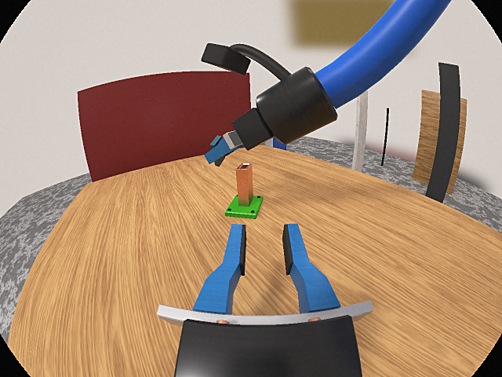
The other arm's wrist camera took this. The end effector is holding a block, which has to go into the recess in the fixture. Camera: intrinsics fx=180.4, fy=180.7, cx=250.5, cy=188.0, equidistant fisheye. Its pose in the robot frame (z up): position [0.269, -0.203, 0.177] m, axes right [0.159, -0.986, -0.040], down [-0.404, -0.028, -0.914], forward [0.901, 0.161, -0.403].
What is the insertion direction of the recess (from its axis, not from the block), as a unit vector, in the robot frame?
[0.00, 0.00, -1.00]
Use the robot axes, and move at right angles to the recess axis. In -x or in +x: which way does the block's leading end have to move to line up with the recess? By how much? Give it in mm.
Can't tell exactly from this view: somewhere between 3.0 mm -x and 14.0 mm +x. I'd look again from closer, or from another side.
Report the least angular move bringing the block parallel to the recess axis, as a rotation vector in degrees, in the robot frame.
[-6, 33, 0]
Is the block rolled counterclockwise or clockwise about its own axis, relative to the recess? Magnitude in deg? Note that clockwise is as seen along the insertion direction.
Hard to tell from this view: somewhere between 26.0° clockwise and 10.0° counterclockwise. I'd look again from closer, or from another side.
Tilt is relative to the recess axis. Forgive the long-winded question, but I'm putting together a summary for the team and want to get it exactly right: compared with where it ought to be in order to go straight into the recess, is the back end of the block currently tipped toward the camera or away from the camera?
Toward
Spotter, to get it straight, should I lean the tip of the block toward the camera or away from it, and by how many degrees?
Toward the camera, 33.3°
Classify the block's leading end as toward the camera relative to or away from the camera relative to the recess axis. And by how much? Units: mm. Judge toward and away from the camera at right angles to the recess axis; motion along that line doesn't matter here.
Hard to tell from this view: somewhere between 7.0 mm away and 27.0 mm away. I'd look again from closer, or from another side.
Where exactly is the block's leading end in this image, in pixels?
[220, 161]
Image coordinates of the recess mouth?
[244, 166]
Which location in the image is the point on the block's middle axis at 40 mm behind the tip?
[215, 140]
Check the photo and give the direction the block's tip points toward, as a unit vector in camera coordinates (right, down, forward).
[0.02, 0.54, 0.84]
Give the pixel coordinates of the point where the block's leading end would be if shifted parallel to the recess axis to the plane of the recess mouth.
[220, 166]
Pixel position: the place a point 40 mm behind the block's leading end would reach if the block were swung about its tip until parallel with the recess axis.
[217, 133]
